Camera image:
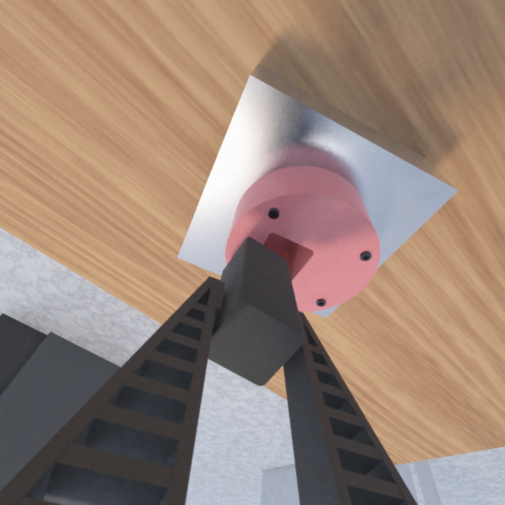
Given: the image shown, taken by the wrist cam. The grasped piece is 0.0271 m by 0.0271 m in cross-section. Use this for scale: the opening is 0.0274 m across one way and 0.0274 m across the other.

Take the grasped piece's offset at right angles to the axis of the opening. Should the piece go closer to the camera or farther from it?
Closer
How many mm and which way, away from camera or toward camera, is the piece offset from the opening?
1 mm away from the camera.
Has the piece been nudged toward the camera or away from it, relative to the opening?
Away from it
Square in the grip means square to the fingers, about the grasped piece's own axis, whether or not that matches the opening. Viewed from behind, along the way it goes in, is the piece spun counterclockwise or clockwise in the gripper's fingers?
clockwise
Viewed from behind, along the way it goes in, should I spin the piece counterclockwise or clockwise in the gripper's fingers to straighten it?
counterclockwise
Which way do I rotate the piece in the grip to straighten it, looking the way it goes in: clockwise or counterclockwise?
counterclockwise
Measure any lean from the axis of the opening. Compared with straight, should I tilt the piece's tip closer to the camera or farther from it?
Closer to the camera.
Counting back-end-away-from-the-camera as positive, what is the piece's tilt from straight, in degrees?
-16.5 degrees
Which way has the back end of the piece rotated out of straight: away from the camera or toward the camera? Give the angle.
Toward the camera, 16.5°
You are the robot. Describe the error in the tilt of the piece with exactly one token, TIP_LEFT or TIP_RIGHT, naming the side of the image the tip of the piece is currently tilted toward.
TIP_LEFT
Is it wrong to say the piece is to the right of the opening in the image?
Yes
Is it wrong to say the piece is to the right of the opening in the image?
Yes
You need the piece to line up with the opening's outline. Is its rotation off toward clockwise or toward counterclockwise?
It's off toward clockwise.
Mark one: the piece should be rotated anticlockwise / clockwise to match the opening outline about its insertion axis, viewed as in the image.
anticlockwise
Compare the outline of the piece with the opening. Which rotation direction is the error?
Clockwise
